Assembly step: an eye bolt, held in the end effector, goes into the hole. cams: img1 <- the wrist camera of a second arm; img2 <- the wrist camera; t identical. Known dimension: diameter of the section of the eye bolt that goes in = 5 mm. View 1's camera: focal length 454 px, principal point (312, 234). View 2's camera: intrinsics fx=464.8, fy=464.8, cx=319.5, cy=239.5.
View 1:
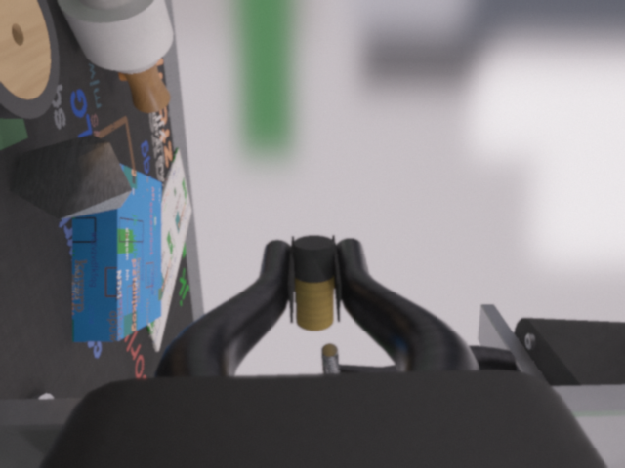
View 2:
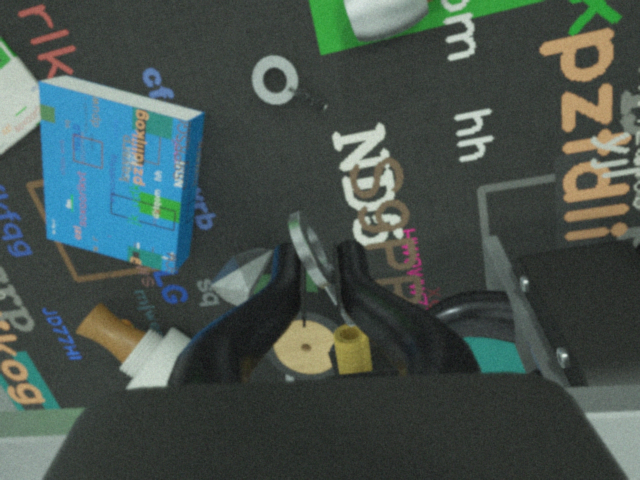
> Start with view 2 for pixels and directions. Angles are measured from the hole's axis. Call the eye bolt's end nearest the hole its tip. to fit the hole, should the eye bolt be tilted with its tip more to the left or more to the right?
left
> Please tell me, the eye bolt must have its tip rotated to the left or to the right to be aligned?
To the left.
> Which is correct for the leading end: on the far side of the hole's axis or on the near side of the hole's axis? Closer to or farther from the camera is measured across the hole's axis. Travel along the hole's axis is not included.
Near side
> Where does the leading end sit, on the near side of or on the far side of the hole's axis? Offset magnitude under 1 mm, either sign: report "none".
Near side
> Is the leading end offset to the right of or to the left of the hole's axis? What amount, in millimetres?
Right, 1.8 mm
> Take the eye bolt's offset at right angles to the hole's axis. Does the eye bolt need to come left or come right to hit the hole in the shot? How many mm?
Left, 1.8 mm
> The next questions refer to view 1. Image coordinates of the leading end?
(329, 349)
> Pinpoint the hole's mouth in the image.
(314, 321)
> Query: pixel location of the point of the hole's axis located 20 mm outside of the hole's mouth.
(315, 380)
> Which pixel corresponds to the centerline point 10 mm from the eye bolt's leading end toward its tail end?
(330, 370)
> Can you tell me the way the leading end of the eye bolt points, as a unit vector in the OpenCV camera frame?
[-0.06, -0.78, -0.62]
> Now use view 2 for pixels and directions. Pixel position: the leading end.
(354, 320)
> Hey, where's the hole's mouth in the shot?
(350, 333)
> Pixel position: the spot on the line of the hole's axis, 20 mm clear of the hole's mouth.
(341, 277)
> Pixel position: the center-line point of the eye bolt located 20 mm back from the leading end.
(323, 268)
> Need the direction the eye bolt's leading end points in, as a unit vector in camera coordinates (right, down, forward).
[0.45, 0.79, 0.41]
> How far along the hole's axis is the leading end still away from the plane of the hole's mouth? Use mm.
7.6 mm
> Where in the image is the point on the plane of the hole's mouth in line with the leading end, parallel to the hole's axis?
(357, 341)
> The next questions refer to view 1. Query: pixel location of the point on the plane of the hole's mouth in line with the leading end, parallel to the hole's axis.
(329, 326)
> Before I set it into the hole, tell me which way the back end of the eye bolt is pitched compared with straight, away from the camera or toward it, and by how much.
Away from the camera by 18°
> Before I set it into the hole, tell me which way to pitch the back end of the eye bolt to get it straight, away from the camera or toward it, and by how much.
Toward the camera by 18°
